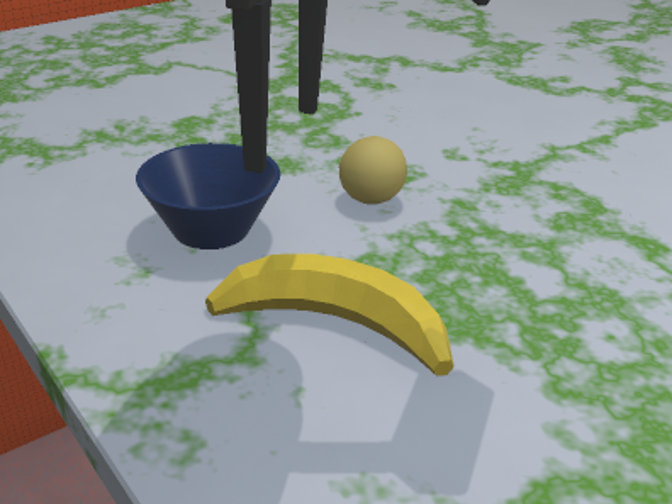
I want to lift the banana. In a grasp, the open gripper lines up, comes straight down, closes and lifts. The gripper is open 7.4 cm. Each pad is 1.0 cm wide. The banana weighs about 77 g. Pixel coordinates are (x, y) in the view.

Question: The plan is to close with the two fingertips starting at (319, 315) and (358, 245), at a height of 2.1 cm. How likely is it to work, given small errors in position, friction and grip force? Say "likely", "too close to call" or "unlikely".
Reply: too close to call
